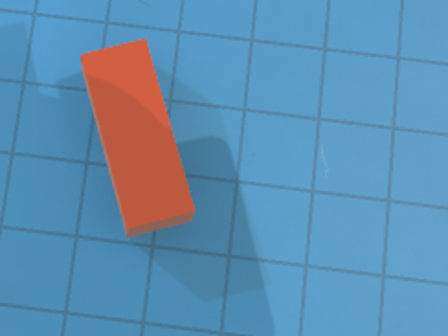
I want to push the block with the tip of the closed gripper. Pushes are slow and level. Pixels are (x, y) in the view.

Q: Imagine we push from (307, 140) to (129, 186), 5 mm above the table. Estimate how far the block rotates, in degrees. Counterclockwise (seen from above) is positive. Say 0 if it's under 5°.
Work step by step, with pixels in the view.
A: In the view, it goes mostly left.
The center of mass is at (136, 138).
The push's line passes below the center of mass.
Pushing left, below the center of mass, turns it clockwise.
Answer: -29
